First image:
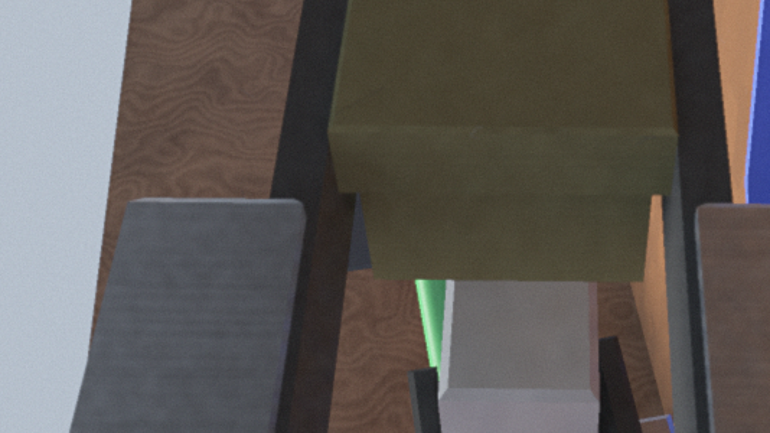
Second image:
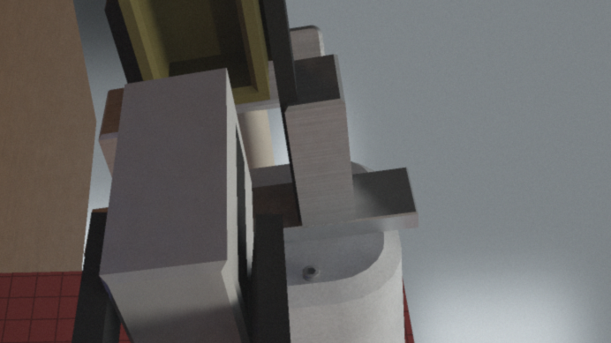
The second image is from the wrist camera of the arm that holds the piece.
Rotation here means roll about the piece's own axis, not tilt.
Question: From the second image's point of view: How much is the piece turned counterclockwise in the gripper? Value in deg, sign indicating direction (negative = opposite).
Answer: 12
